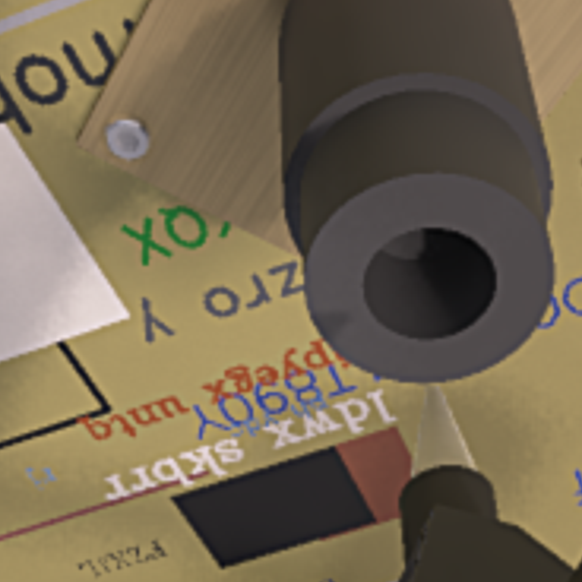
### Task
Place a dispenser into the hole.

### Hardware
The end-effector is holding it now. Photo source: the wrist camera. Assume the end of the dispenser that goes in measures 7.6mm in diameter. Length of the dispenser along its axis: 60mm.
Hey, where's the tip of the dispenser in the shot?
(433, 389)

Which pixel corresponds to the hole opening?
(430, 285)

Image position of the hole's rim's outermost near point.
(422, 228)

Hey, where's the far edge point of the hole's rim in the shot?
(436, 339)

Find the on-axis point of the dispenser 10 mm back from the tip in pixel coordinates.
(441, 454)

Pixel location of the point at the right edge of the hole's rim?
(496, 277)

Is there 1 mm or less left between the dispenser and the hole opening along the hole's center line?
No

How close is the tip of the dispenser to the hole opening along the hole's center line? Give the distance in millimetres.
18.5 mm

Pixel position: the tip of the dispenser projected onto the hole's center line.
(444, 392)

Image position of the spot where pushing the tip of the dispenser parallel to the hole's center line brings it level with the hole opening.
(419, 281)

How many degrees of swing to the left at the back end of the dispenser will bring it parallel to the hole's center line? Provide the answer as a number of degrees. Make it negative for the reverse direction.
0.0

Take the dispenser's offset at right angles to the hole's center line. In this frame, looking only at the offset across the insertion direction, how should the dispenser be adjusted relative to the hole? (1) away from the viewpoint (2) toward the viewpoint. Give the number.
1

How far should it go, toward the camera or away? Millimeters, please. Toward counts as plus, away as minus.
-0.7 mm

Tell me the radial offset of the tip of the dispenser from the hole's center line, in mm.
1.3

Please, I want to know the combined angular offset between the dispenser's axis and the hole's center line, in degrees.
0.0
